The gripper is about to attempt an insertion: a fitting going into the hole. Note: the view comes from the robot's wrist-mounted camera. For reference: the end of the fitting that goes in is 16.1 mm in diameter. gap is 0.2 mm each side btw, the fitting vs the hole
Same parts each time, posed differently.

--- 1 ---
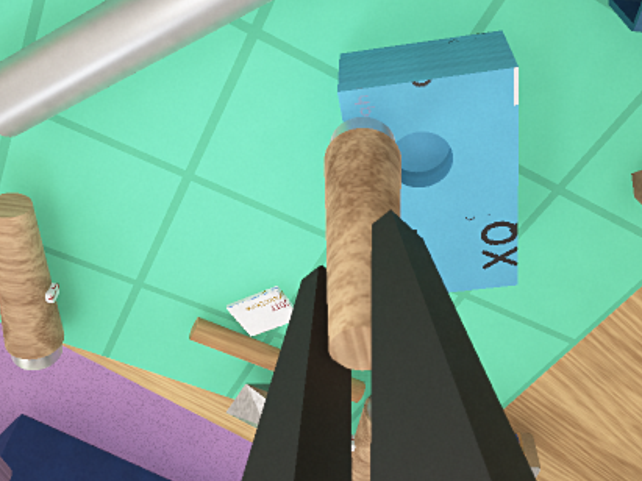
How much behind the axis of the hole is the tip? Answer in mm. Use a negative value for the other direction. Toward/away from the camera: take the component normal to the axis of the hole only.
-6.5
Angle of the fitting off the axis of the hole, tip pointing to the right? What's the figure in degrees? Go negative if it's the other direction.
0.3
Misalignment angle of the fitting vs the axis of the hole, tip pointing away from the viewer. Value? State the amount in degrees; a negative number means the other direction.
-3.4
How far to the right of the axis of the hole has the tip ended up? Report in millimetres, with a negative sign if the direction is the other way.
-14.1
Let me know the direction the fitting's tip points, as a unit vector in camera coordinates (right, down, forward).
[0.00, -0.68, 0.73]

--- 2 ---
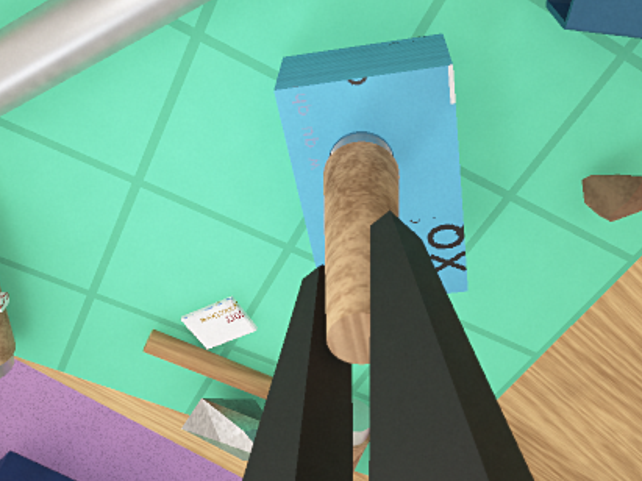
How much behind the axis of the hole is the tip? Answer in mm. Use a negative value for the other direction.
0.0
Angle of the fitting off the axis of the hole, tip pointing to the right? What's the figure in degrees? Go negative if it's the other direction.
0.0
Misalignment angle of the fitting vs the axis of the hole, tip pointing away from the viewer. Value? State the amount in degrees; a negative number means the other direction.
0.0
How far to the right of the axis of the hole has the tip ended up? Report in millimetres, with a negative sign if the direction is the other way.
0.0
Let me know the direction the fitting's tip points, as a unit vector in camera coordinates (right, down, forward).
[0.00, -0.59, 0.81]

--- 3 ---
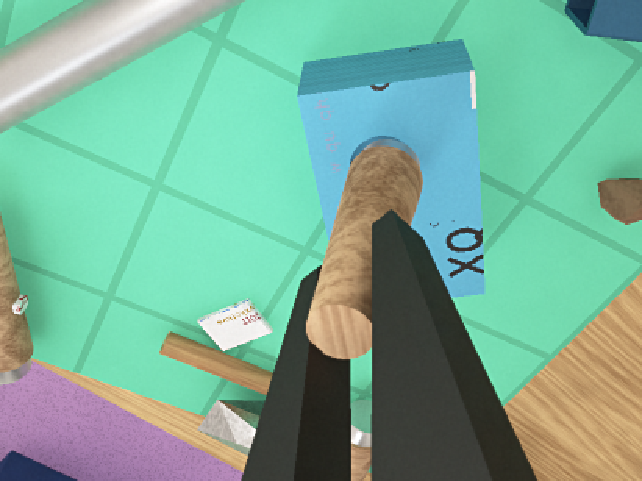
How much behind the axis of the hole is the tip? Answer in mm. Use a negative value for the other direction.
-0.1
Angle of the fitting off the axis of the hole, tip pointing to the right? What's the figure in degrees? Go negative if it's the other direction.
9.3
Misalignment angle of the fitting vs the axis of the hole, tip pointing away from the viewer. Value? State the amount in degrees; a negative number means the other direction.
3.3
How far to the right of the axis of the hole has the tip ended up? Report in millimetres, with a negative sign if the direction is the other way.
1.7
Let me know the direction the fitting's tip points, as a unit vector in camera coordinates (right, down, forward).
[0.17, -0.55, 0.82]

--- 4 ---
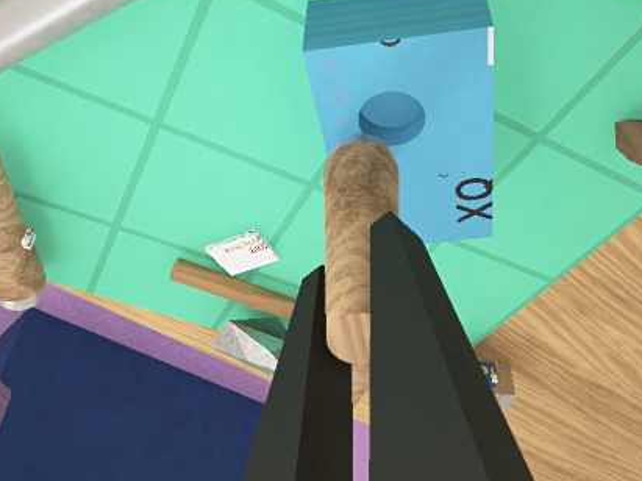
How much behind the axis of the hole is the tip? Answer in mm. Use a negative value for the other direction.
10.0
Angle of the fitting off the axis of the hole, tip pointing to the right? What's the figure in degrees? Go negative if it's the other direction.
-0.6
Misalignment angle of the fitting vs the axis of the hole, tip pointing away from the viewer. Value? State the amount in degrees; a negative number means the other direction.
12.9
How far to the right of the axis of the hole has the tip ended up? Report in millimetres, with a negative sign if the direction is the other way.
-7.7
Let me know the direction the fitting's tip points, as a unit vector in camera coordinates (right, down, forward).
[0.00, -0.59, 0.81]

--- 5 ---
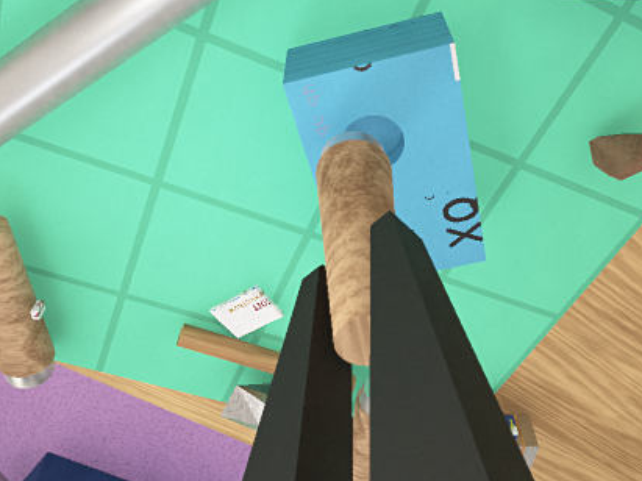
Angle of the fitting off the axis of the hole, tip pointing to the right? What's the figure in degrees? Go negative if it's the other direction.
-0.9
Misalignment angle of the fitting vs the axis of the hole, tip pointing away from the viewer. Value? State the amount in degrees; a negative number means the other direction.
0.7
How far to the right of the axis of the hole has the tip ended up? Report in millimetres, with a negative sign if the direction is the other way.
-5.4
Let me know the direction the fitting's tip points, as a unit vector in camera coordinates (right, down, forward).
[-0.05, -0.61, 0.79]

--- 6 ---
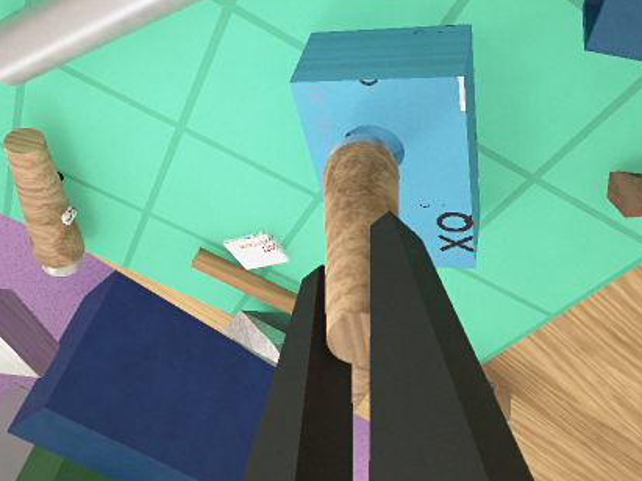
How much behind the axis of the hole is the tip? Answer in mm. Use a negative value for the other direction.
-1.5
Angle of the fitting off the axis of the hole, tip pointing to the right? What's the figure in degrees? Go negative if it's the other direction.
-7.7
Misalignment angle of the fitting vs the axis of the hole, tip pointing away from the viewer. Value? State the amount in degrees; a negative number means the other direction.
15.7
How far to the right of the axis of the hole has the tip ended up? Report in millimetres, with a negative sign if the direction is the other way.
-2.2
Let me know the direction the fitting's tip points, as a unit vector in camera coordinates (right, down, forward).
[0.00, -0.59, 0.81]

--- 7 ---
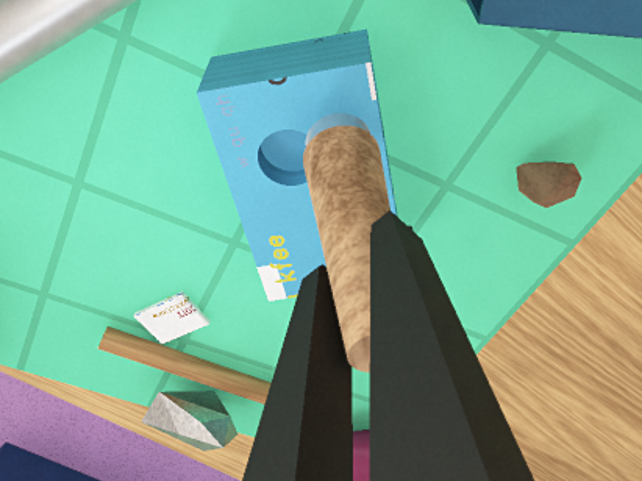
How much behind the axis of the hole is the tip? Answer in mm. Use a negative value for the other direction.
-8.5
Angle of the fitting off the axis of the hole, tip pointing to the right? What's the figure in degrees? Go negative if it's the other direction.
-7.3
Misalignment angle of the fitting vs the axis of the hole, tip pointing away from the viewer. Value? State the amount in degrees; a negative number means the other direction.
-6.8
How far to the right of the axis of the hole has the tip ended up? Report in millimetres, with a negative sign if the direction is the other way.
11.8
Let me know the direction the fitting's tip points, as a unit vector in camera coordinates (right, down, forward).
[-0.14, -0.71, 0.69]

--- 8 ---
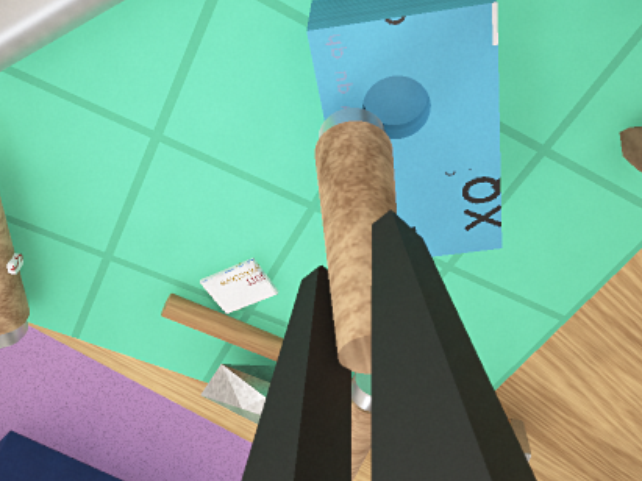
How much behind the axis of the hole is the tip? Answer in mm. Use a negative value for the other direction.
5.4
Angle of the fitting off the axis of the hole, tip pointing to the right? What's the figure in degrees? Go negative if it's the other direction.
-2.8
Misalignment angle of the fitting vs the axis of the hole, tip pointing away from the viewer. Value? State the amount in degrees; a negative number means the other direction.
-9.4
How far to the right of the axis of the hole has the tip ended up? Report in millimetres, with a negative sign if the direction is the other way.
-11.1
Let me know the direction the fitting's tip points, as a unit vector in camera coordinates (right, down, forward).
[-0.07, -0.73, 0.68]
